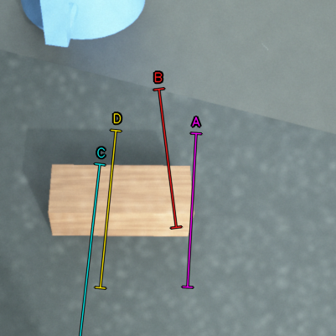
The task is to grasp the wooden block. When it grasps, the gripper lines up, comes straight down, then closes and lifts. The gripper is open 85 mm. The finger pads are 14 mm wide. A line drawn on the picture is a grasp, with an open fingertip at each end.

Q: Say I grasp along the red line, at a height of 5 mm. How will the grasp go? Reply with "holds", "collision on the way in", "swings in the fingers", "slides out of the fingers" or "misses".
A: collision on the way in
